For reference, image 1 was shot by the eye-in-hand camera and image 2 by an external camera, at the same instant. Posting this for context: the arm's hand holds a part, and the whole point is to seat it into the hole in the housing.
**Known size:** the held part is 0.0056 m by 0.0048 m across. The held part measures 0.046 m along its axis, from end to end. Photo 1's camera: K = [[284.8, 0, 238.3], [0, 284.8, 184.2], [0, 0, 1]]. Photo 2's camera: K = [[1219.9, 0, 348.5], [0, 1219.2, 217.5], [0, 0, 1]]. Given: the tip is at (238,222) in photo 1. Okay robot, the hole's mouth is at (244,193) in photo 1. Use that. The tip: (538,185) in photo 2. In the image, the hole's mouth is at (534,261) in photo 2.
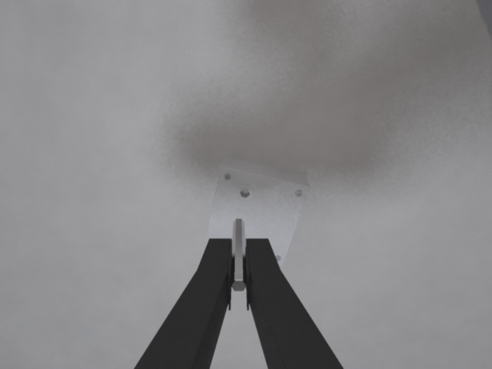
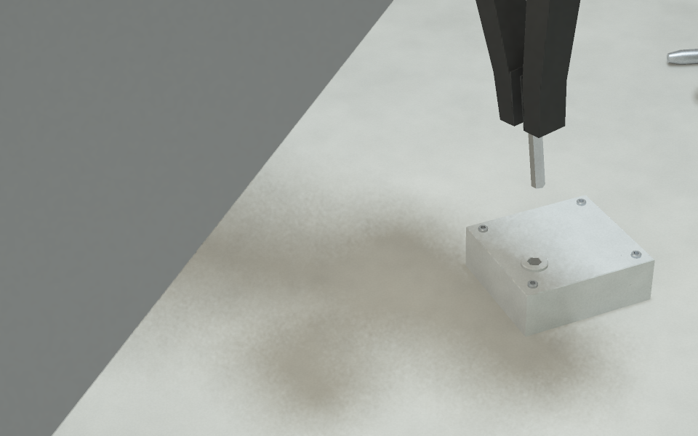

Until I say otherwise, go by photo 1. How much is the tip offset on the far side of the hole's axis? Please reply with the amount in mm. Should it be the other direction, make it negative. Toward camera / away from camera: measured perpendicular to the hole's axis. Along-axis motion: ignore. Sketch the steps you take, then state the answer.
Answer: Photo 1: tip at (238,222), hole at (244,193)
Photo 2: tip at (538,185), hole at (534,261)
Let g be the gap along the axis, d the offset away from photo 1's camera, and s the offset to the right in photo 1
s ≈ -0.6 mm
In photo 1 it looks 14.6 mm out along the axis: 0.4 g + 0.92 d = 14.6
In photo 2 it looks 29.8 mm out along the axis: 0.81 g + 0.33 d + 0.48 s = 29.8
Solving: g = 37.3 mm, d = -0.3 mm
Answer: -0.3

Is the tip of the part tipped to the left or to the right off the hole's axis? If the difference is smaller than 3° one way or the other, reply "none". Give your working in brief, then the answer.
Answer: Tip at (238,222)
30 mm back along its center line: (238,258)
If it were straight, that would be at (232,260)
The difference has a component of 6.1 px to the right
At about 2.58 px/mm, that's 6.1 / 2.58 = 2.4 mm
Its rear end leans asin(2.4 / 30) = 5° that way, so its tip points to the left
Answer: left

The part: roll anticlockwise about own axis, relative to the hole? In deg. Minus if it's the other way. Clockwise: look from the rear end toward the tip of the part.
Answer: 12

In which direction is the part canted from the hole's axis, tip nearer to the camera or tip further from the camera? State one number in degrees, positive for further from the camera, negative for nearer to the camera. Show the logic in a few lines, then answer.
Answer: Tip at (238,222)
30 mm back along its center line: (238,258)
If it were straight, that would be at (232,260)
The difference has a component of 3.5 px nearer to the camera
At about 2.14 px/mm, that's 3.5 / 2.14 = 1.6 mm
Its rear end leans asin(1.6 / 30) = 3° that way, so its tip points further from the camera
Answer: 3
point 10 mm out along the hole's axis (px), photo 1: (243,200)
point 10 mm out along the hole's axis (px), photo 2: (535,241)
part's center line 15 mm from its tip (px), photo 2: (536,152)
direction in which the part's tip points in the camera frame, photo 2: [0.13, 0.85, 0.51]
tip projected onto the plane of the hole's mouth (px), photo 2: (534,261)
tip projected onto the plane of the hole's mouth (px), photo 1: (244,192)

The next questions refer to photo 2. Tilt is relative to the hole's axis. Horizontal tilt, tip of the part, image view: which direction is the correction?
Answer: Left

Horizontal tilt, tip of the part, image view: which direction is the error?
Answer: Right
